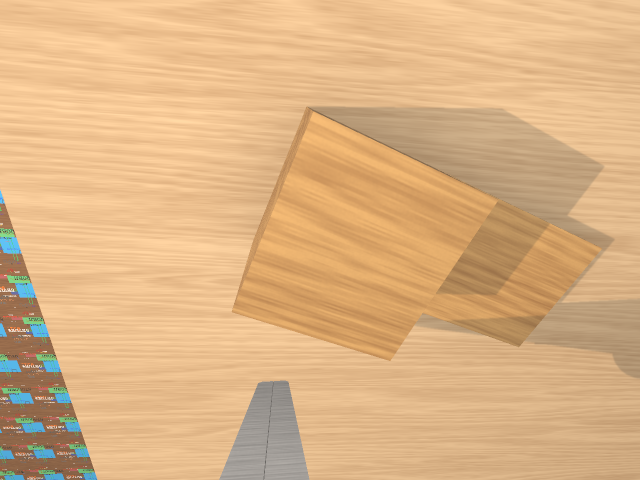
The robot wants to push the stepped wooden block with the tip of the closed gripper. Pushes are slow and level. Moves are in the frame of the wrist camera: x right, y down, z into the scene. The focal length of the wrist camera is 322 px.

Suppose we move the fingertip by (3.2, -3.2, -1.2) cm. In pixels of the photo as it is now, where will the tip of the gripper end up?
(367, 302)

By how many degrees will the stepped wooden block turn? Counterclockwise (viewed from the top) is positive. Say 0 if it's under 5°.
0

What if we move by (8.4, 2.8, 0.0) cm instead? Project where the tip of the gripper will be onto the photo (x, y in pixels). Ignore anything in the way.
(510, 466)

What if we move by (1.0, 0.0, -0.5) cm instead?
(302, 393)

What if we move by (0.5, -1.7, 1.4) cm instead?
(292, 327)

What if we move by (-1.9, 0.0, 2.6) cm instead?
(237, 358)

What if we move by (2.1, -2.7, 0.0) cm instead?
(333, 309)

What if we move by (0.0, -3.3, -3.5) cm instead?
(254, 319)

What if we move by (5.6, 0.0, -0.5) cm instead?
(435, 392)
